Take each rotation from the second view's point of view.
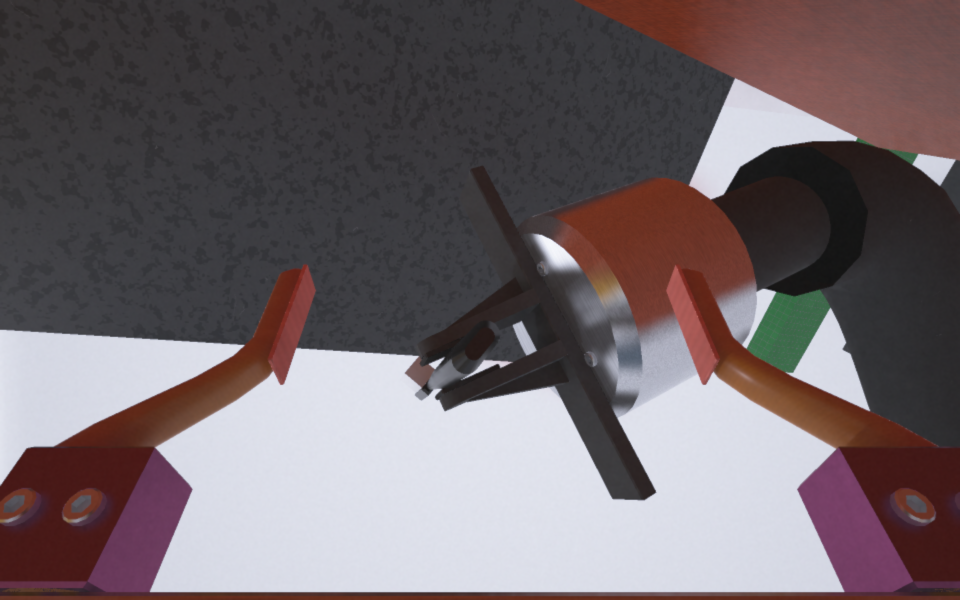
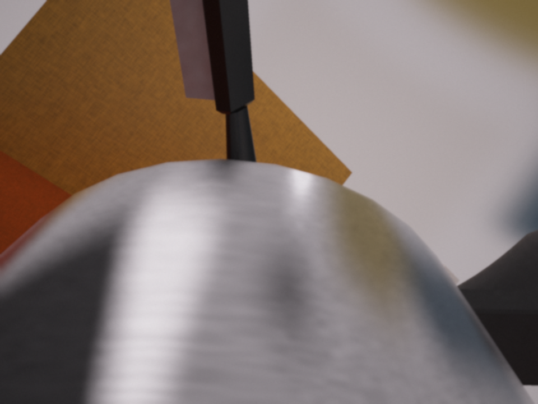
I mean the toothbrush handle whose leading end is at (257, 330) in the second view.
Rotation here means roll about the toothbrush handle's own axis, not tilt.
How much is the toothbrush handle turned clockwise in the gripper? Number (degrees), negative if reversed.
26
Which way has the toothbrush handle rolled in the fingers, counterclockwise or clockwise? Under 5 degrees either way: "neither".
clockwise
